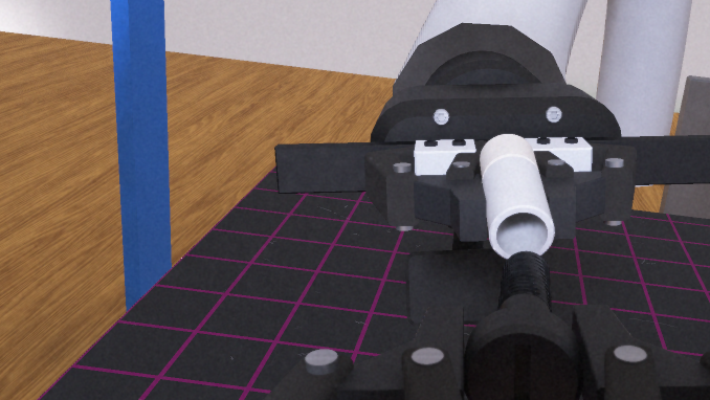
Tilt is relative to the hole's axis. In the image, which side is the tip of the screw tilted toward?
Right

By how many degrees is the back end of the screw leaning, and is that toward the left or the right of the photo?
5°, toward the left.

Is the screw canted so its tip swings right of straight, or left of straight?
Right

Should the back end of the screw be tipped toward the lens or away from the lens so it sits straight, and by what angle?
Away from the lens, 11°

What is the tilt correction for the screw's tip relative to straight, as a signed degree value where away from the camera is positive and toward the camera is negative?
-11°

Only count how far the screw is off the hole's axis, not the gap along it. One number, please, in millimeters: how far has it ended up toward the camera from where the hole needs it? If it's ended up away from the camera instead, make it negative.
-2.5 mm

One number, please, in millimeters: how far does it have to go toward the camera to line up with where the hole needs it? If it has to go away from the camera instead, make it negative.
+2.5 mm

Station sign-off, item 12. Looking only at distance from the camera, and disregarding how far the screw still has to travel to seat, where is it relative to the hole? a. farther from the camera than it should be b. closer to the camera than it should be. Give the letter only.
a

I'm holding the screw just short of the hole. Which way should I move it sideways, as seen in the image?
Right.

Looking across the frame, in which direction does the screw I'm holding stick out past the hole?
To the left.
